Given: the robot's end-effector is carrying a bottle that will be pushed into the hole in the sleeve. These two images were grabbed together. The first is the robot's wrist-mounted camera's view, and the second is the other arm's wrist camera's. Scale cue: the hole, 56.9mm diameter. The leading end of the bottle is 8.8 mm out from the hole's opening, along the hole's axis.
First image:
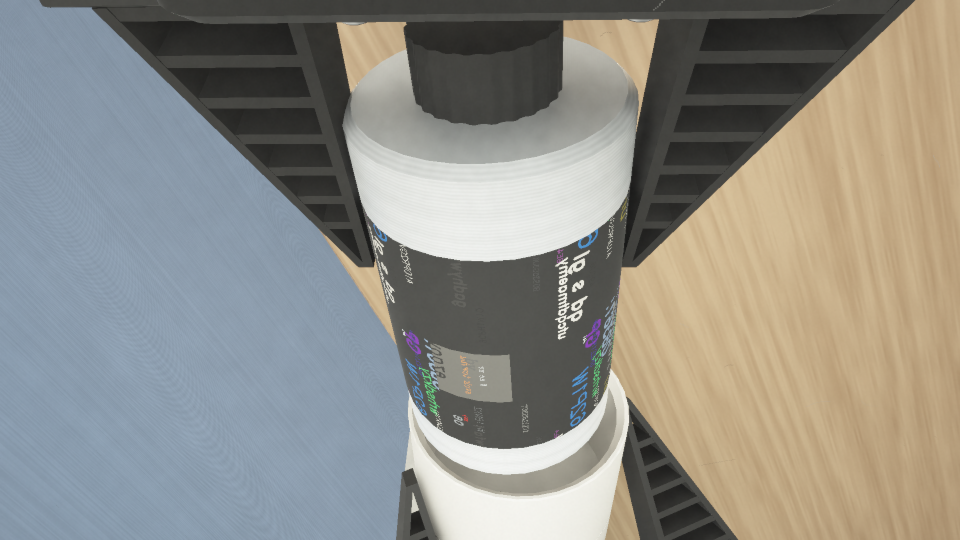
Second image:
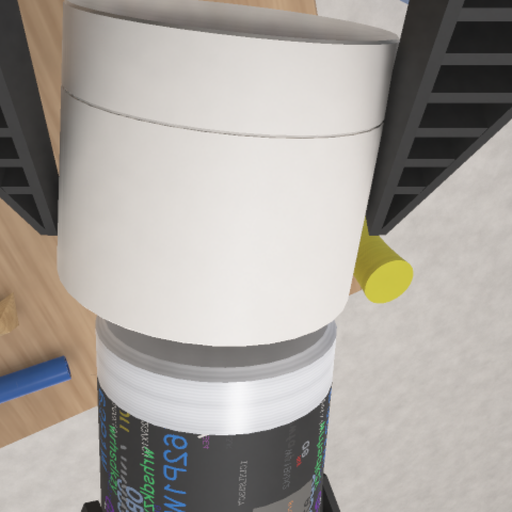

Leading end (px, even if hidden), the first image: (508, 389)
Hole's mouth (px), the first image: (517, 401)
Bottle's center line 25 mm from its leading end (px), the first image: (504, 329)
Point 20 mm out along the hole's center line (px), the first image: (519, 352)
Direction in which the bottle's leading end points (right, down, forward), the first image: [0.07, 0.73, 0.68]
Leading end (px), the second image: (216, 309)
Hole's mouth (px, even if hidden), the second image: (204, 268)
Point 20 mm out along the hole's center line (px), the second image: (195, 346)
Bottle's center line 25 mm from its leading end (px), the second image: (213, 406)
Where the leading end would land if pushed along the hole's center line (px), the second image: (220, 274)
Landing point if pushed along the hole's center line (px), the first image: (508, 409)

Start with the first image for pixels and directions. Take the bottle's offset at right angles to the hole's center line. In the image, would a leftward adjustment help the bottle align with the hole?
No

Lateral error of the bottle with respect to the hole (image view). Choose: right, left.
Left

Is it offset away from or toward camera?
Toward

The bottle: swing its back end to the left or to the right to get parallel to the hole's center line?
Right

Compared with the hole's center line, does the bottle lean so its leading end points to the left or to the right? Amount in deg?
3° right

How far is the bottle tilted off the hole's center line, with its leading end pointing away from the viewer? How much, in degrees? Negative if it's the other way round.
5

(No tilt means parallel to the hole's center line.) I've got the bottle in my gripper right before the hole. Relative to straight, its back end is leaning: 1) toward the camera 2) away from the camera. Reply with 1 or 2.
1

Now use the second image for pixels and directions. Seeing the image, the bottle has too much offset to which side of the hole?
The right
